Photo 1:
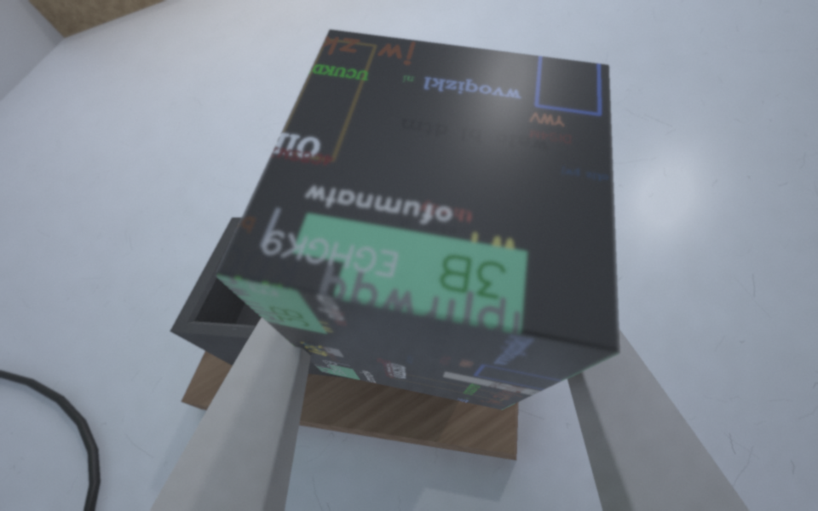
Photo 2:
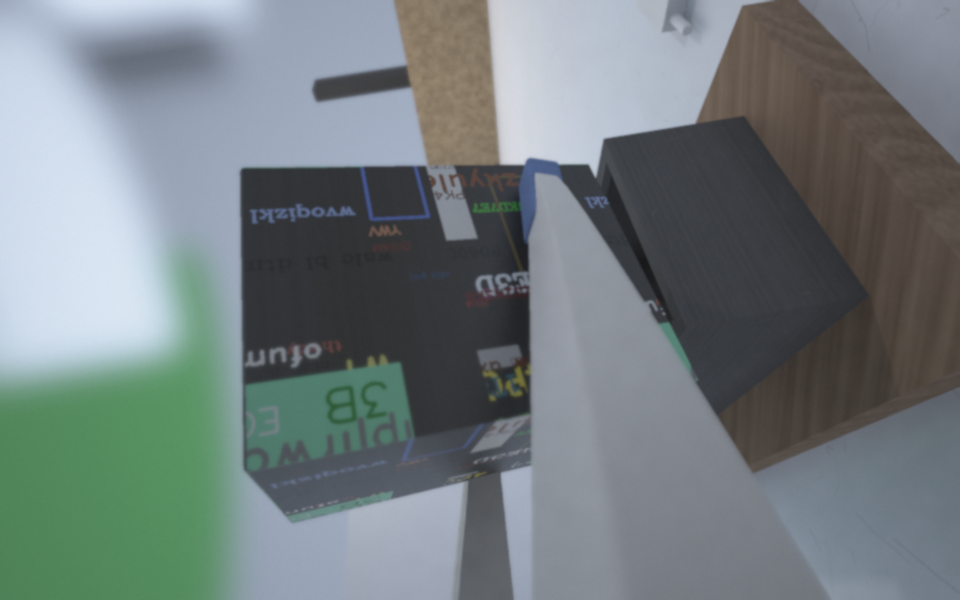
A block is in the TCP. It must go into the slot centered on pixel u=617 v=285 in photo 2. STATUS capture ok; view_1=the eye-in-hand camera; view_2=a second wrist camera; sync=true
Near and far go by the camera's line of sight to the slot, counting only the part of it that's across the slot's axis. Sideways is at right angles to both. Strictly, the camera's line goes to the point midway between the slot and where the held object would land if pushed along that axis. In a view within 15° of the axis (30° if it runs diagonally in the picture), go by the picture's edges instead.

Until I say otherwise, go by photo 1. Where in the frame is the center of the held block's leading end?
[426, 305]
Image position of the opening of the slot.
[378, 272]
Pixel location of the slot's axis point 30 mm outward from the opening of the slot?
[353, 234]
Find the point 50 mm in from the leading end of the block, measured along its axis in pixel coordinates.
[433, 237]
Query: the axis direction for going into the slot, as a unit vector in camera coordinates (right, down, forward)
[0.27, 0.57, 0.78]
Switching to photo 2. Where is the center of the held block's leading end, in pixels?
[584, 320]
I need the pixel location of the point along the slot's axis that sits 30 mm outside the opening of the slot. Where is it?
[538, 299]
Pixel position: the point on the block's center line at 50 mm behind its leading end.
[404, 345]
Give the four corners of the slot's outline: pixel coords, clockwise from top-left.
[607, 170], [668, 317], [626, 388], [585, 266]
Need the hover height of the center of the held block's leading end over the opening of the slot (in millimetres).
25 mm
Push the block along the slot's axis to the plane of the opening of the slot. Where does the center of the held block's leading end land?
[672, 305]
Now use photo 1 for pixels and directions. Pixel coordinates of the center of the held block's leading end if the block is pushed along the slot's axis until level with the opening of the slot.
[441, 334]
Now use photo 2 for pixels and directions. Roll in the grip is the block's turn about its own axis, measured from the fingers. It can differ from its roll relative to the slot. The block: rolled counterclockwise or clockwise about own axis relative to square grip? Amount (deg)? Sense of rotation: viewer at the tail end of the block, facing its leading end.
clockwise, 12°
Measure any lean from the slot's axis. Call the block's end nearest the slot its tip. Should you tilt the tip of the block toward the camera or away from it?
toward
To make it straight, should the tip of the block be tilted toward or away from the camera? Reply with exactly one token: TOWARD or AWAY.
TOWARD
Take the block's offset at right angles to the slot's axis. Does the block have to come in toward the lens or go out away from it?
out
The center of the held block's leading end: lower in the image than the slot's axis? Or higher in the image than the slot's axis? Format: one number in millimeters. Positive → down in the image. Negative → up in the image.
9
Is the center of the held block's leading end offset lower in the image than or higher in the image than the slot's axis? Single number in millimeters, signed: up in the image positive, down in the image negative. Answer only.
-9
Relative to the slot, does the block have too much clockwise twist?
Yes.
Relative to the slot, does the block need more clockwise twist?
No.
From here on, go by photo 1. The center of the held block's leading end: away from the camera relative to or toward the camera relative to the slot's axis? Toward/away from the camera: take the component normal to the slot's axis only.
toward
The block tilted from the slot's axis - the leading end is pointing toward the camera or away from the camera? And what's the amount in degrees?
away, 15°
